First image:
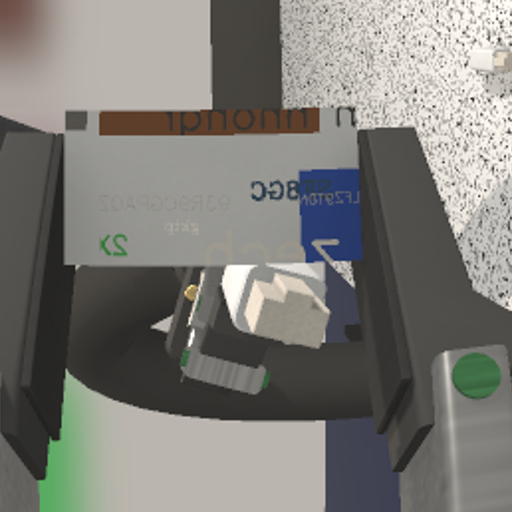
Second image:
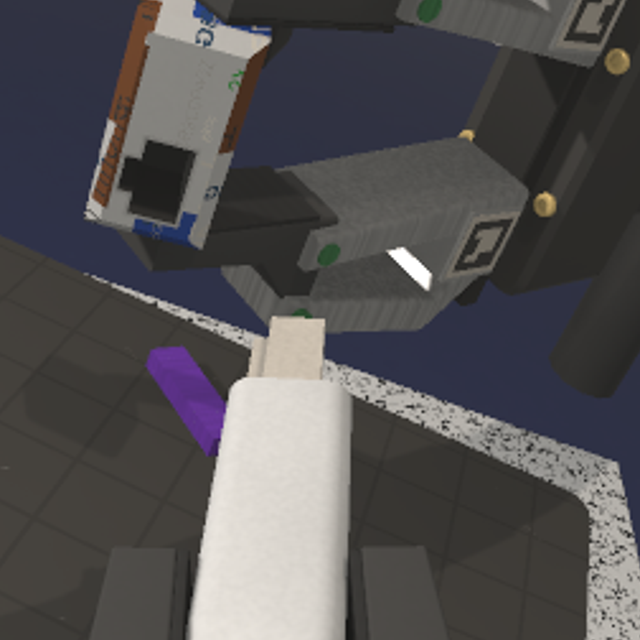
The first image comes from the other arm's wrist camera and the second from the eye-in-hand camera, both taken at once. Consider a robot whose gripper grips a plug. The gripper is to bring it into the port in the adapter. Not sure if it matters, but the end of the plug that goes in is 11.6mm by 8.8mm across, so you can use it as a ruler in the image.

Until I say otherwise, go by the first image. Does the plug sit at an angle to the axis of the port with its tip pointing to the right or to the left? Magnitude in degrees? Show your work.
Tip at (291, 323)
50 mm back along its center line: (260, 271)
If it were straight, that would be at (269, 291)
The difference has a component of 9.7 px to the left
At about 4.44 px/mm, that's 9.7 / 4.44 = 2.2 mm
Its tail end leans asin(2.2 / 50) = 3° that way, so its tip points to the right
=> 3 deg right
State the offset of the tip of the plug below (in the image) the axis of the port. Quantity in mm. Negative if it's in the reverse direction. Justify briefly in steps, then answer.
Tip at (291, 323), port at (259, 192)
Gap along the axis ≈ 23.0 mm
Pushed straight in, it lands at (308, 347)
Its miss has a component of 155.4 px toward the bottom of the picture
Scale that way ≈ 7.3 px/mm
Offset = 155.4 / 7.3 = 21.3 mm
=> +21.3
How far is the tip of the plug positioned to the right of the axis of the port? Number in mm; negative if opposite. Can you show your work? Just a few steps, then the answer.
Tip at (291, 323), port at (259, 192)
Gap along the axis ≈ 23.0 mm
Pushed straight in, it lands at (308, 347)
Its miss has a component of 48.9 px to the right
Scale that way ≈ 7.43 px/mm
Offset = 48.9 / 7.43 = 6.6 mm
=> +6.6
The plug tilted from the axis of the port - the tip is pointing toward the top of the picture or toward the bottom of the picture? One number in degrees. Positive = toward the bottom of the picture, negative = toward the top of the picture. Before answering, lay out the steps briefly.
Tip at (291, 323)
50 mm back along its center line: (260, 271)
If it were straight, that would be at (269, 291)
The difference has a component of 20.3 px toward the top of the picture
At about 4.33 px/mm, that's 20.3 / 4.33 = 4.7 mm
Its tail end leans asin(4.7 / 50) = 5° that way, so its tip points toward the bottom of the picture
=> +5
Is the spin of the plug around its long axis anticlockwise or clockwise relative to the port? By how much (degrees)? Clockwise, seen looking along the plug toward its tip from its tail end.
17 deg anticlockwise
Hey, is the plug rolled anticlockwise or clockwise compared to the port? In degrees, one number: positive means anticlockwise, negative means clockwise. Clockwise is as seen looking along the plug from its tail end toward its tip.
+17
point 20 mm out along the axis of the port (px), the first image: (252, 195)
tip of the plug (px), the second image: (297, 355)
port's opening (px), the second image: (161, 182)
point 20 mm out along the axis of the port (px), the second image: (146, 262)
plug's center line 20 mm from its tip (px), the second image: (287, 458)
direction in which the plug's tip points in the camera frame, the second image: [0.06, -0.55, 0.83]
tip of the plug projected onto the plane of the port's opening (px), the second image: (294, 255)
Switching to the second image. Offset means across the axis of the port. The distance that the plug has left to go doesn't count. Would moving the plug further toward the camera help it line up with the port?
Yes
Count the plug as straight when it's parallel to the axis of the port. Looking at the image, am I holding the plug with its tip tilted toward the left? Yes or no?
No
